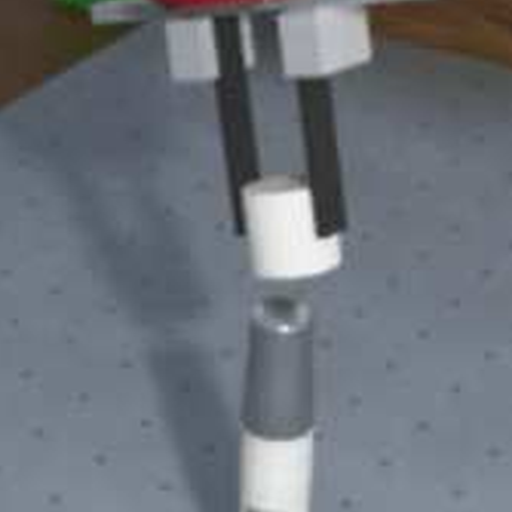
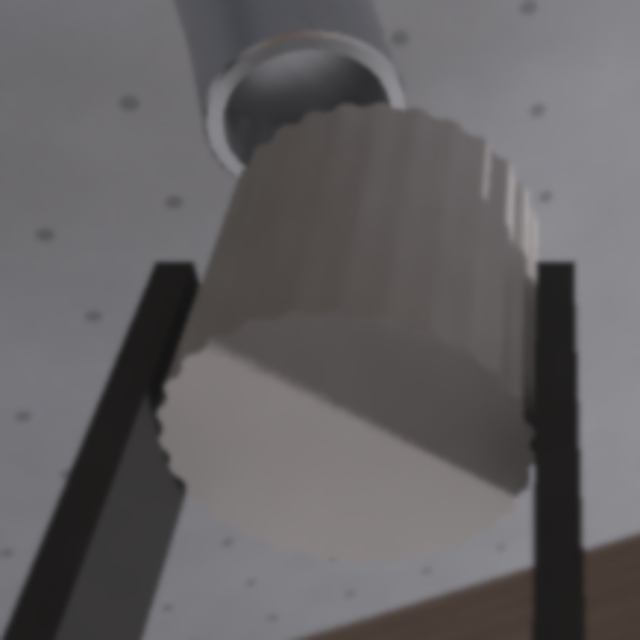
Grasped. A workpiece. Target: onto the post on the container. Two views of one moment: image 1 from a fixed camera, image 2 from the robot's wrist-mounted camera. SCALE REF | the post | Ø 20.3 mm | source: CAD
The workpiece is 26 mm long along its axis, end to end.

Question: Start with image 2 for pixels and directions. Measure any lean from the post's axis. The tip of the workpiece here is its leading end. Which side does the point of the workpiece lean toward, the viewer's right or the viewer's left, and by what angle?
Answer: The viewer's right, 16°

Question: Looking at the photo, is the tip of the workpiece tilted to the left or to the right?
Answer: To the right.

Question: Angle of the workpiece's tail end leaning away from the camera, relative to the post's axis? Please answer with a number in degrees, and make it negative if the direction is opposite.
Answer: -10
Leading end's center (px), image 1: (296, 265)
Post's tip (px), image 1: (282, 311)
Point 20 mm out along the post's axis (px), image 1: (284, 257)
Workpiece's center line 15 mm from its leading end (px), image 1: (289, 218)
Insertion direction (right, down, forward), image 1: [0.06, 0.85, 0.53]
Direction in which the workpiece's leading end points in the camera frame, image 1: [0.17, 0.96, 0.24]
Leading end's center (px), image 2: (386, 235)
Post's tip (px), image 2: (308, 120)
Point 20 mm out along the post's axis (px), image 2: (346, 261)
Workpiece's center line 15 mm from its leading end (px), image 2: (366, 349)
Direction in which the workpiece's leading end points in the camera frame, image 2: [0.00, -0.67, 0.74]
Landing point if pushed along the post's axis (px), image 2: (347, 110)
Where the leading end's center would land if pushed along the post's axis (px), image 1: (293, 315)

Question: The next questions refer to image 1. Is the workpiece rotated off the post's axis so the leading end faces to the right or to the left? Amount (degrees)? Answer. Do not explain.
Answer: Right, 10 deg

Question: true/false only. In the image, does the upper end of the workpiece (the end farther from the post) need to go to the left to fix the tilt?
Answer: false
